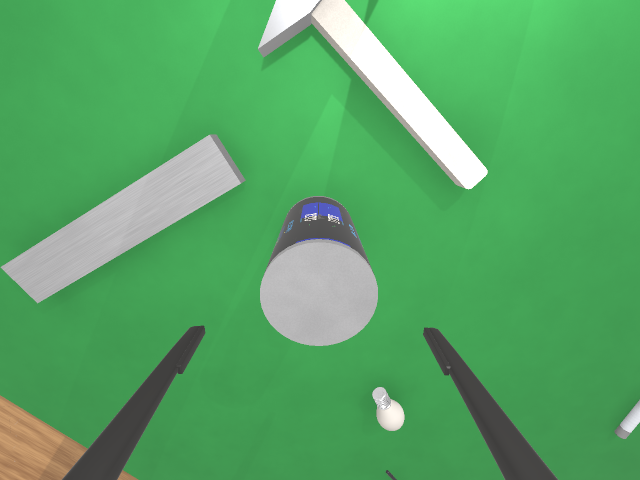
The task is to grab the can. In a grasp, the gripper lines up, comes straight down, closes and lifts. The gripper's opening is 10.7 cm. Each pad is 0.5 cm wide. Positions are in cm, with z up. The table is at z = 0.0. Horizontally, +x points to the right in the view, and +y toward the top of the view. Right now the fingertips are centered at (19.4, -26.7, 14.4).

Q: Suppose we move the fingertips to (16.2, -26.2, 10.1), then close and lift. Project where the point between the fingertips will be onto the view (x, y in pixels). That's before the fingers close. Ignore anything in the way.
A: (263, 279)

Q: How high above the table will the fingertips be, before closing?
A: 10.1 cm

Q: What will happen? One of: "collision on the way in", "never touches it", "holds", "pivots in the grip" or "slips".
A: collision on the way in

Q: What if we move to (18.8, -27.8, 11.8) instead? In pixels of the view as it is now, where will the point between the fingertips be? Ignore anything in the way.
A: (304, 318)

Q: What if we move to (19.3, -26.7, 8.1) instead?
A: (313, 272)

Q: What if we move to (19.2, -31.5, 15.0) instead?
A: (311, 413)

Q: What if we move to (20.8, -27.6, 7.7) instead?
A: (335, 281)
